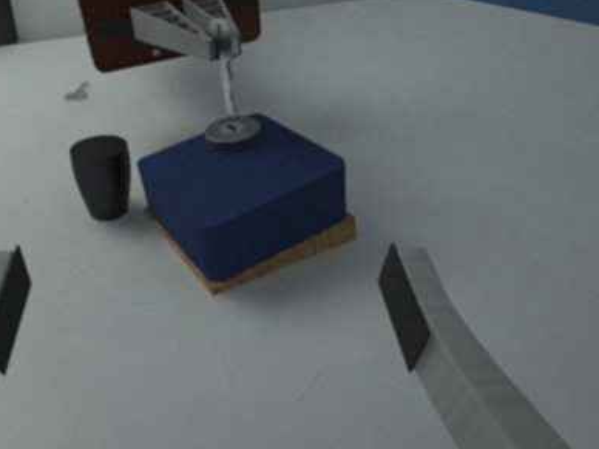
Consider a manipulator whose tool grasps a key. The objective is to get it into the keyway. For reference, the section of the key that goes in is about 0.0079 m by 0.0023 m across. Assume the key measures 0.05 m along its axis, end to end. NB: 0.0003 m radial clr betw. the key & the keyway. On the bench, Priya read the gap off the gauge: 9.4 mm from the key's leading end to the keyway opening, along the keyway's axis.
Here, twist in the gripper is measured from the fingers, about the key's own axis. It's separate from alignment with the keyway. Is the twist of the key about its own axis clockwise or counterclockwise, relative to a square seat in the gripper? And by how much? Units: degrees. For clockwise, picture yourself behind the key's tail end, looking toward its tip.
Unclear from this view: probably between 7 degrees counterclockwise and 55 degrees counterclockwise. I'd look again from closer, or from another side.
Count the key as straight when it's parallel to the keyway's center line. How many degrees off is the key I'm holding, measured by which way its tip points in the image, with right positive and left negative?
-2°
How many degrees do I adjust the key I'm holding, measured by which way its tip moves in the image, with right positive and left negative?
2°
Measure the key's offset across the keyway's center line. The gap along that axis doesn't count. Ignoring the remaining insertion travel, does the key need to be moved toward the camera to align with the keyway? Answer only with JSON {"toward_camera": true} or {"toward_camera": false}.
{"toward_camera": false}
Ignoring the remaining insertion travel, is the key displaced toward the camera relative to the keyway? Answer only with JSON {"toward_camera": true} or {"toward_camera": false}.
{"toward_camera": true}
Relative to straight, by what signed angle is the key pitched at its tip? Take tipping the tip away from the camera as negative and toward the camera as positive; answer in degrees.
+4°
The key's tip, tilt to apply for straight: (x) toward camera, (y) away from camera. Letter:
y
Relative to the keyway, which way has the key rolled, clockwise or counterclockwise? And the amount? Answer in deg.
Can't tell exactly from this view: probably between 9 degrees clockwise and 39 degrees counterclockwise. A closer look or another angle would help.
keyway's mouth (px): (232, 128)
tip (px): (232, 114)
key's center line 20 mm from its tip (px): (228, 78)
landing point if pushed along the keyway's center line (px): (234, 130)
